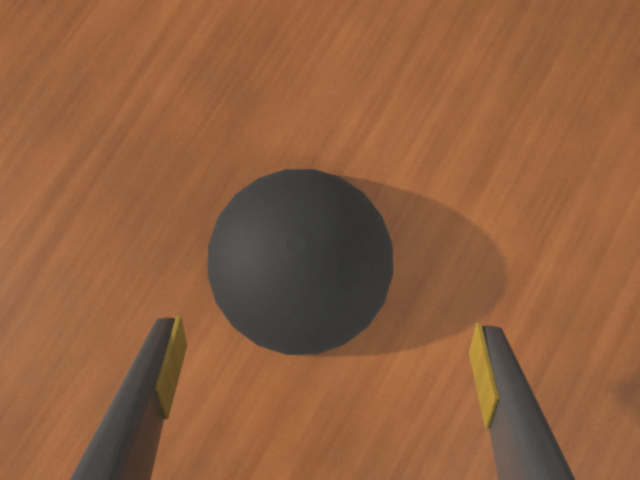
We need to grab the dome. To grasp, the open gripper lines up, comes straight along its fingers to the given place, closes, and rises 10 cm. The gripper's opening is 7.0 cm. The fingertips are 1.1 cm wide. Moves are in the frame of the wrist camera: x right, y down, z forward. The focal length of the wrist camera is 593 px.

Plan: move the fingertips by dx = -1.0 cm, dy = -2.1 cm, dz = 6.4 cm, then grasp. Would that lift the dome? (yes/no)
yes

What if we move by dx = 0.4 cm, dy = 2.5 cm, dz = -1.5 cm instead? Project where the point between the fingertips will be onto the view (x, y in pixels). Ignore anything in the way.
[346, 458]

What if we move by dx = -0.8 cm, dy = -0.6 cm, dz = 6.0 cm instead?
[303, 287]
